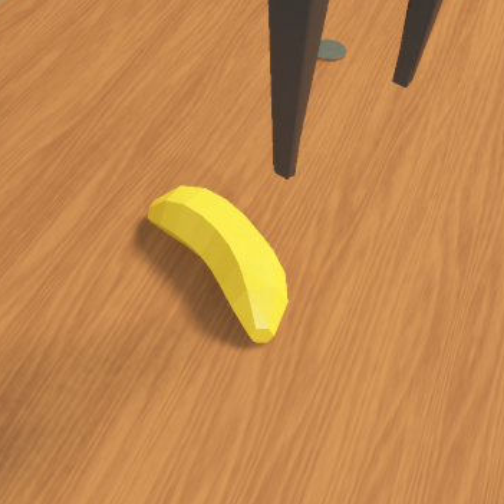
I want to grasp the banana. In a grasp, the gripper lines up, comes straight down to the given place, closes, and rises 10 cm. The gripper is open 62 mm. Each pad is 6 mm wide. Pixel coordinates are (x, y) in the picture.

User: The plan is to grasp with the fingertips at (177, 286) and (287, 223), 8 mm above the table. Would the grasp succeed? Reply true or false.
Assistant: true
